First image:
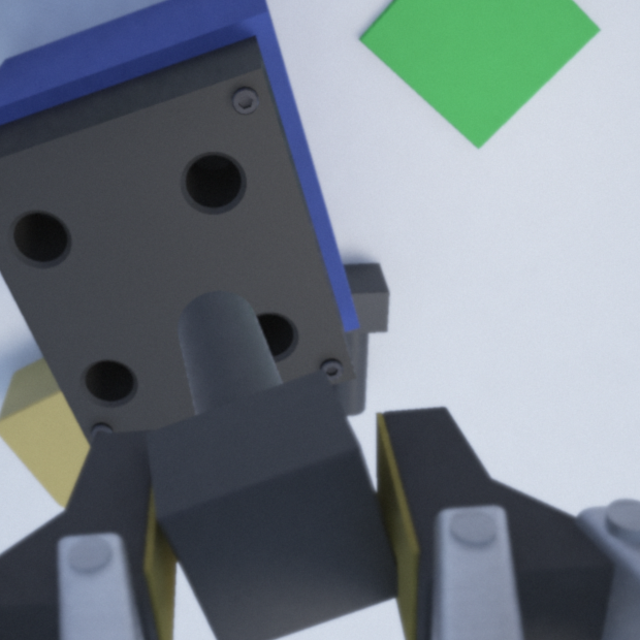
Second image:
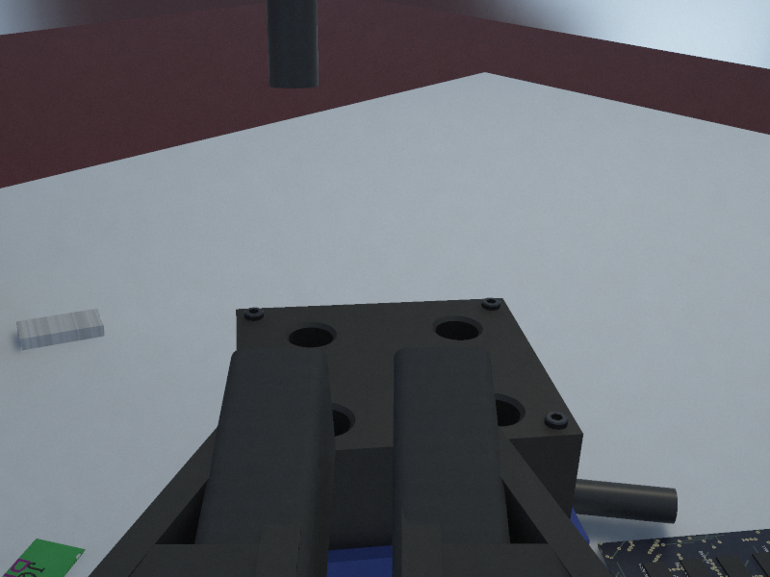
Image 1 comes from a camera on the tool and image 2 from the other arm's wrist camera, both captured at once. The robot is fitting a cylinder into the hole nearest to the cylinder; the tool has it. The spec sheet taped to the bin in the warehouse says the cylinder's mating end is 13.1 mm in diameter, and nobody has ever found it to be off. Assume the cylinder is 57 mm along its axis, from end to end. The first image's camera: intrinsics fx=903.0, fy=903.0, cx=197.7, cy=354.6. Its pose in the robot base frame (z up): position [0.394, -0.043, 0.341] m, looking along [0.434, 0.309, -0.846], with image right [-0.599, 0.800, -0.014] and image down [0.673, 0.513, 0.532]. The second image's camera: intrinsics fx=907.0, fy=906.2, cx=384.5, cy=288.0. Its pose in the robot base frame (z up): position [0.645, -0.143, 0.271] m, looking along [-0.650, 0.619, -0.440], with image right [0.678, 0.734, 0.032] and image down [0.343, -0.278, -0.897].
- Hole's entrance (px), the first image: (213, 183)
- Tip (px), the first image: (217, 327)
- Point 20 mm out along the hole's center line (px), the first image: (213, 217)
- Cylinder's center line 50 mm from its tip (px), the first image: (277, 522)
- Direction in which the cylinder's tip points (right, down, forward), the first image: [-0.12, -0.48, 0.87]
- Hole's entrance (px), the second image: (310, 334)
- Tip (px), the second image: (293, 86)
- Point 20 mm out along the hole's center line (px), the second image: (310, 274)
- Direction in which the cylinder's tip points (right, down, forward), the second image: [0.00, 0.95, 0.31]
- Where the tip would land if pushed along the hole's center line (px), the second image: (297, 331)
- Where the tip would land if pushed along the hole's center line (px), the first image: (216, 165)

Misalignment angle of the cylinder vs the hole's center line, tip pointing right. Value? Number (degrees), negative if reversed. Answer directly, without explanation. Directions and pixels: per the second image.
1

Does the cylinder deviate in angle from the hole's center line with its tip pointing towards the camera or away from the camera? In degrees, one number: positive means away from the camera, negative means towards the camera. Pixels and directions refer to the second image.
-8

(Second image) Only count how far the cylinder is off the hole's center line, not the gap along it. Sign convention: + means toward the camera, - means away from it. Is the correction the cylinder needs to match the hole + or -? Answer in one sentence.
The correction is +.

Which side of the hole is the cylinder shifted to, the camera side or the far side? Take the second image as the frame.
The far side, 1.7 mm.

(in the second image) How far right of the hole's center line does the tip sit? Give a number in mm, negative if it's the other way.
-4.1

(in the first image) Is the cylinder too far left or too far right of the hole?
right

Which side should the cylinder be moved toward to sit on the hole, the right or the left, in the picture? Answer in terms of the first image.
left
